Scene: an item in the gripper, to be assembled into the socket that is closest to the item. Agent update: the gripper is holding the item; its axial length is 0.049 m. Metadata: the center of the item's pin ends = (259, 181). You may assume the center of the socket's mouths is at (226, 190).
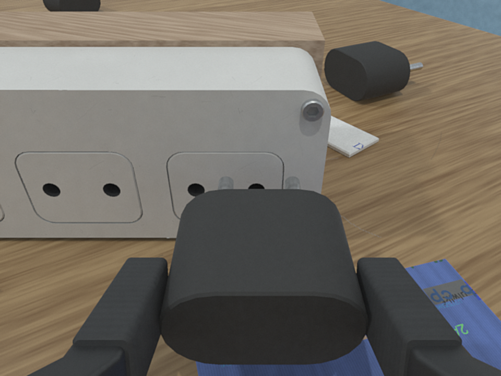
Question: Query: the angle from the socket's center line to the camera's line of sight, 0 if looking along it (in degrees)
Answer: 38°
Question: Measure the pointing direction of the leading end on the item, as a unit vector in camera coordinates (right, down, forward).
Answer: [0.00, -0.61, 0.80]
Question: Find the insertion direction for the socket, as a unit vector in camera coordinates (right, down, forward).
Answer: [0.00, -0.61, 0.79]
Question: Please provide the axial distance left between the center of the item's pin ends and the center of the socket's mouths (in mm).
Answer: 7 mm
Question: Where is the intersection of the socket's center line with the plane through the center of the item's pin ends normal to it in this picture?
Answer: (225, 204)
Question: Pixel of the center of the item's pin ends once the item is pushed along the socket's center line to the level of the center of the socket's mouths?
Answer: (258, 167)
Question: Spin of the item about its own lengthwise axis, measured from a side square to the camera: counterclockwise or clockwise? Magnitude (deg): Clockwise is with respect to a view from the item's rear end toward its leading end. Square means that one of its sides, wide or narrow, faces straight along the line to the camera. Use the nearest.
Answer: clockwise, 2°
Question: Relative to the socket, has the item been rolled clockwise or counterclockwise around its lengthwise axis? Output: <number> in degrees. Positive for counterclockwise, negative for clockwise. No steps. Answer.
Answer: 0
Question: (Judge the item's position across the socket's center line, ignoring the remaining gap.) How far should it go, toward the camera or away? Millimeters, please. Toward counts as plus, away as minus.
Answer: -9 mm
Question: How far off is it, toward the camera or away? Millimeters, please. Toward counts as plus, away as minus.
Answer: +9 mm
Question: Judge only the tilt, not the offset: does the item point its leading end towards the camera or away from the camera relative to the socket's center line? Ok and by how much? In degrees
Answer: 0°
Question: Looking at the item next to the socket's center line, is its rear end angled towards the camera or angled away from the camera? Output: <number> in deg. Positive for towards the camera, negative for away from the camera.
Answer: 0
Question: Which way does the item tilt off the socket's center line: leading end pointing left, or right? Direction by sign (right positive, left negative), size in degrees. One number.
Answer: 0
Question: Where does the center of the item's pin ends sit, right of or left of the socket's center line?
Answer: right
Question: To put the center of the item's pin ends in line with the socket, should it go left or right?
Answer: left
